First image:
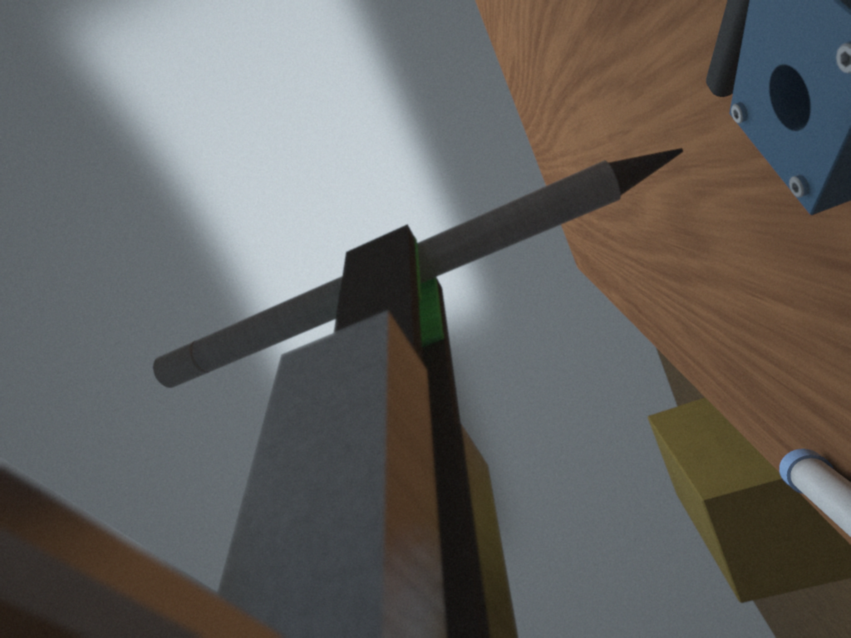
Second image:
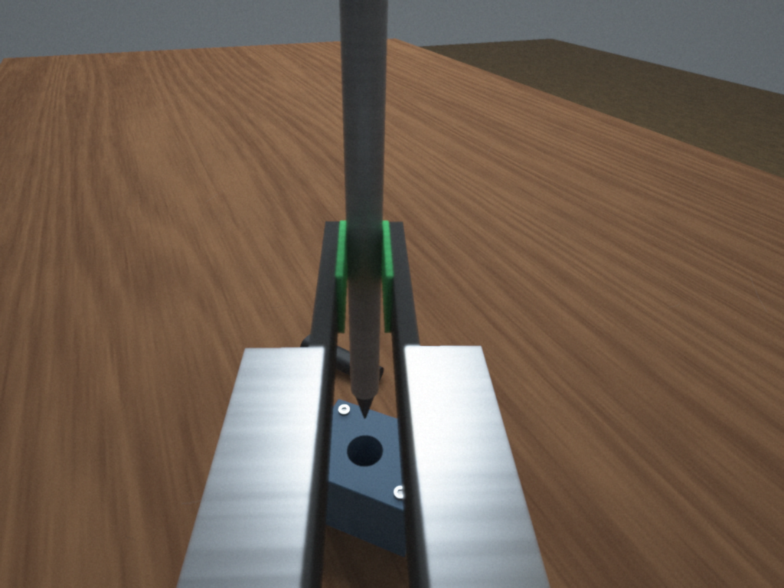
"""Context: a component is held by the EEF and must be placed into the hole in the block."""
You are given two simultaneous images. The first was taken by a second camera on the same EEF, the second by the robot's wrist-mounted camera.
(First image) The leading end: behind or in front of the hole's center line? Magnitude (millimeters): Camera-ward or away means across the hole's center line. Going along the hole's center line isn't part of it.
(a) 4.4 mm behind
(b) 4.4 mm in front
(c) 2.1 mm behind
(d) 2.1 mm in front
d
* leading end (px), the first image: x=682, y=150
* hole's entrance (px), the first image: x=788, y=98
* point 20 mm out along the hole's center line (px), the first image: x=693, y=139
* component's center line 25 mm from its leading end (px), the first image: x=573, y=197
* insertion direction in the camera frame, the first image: [0.91, -0.36, -0.22]
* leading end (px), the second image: x=364, y=417
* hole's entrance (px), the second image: x=364, y=450
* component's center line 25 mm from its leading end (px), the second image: x=364, y=369
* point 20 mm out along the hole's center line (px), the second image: x=364, y=418
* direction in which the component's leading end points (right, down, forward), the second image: [-0.03, 0.80, 0.60]
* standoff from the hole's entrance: 23.6 mm
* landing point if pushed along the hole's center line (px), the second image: x=364, y=455
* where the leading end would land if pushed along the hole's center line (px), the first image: x=795, y=101
